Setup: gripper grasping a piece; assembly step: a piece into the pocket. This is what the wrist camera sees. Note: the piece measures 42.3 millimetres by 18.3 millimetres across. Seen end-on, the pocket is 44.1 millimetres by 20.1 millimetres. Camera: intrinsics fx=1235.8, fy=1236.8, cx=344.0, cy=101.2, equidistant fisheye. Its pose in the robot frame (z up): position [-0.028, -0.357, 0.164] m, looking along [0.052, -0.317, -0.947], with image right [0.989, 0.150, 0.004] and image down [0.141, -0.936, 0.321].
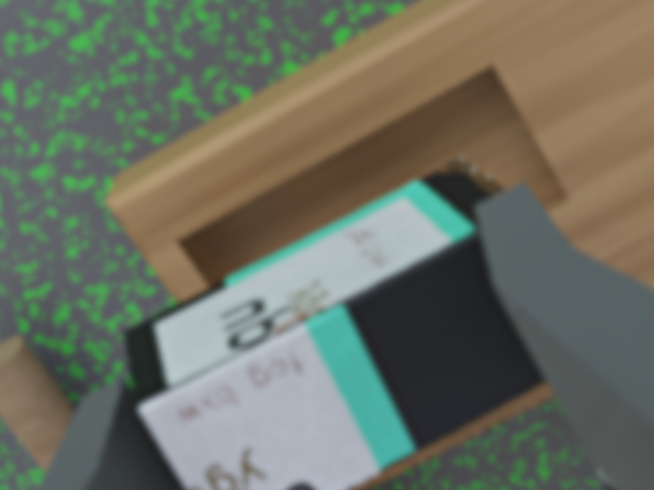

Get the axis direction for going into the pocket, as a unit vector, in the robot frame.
[0.00, 0.00, -1.00]

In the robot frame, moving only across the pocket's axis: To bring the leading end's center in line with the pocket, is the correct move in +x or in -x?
+x

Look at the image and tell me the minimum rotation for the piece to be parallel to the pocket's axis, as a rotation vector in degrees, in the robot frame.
[10, -11, 0]

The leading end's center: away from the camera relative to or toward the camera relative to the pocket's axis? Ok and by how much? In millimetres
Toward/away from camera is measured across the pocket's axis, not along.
away, 5 mm

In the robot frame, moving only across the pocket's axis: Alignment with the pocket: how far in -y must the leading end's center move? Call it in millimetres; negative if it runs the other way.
-6

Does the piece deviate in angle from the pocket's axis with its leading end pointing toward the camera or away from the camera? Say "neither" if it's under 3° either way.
away

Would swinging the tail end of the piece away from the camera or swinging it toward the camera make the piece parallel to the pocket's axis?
away

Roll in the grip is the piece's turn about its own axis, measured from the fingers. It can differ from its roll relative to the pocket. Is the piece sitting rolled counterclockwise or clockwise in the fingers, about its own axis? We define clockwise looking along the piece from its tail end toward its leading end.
clockwise

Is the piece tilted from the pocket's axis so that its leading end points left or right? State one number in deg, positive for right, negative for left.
-13

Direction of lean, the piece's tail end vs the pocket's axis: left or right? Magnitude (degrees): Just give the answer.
right, 13°

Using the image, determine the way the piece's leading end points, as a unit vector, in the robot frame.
[-0.19, -0.18, -0.97]

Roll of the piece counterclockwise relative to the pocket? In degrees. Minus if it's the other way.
-7

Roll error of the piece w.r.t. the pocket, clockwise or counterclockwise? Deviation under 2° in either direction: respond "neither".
clockwise
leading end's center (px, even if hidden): (326, 312)
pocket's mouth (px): (372, 221)
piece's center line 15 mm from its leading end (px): (357, 360)
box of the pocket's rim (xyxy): [175, 64, 570, 363]
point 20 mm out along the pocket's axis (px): (377, 299)
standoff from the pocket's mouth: 13 mm
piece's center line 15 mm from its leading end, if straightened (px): (325, 381)
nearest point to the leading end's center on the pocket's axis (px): (375, 269)
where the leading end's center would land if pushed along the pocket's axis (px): (327, 262)
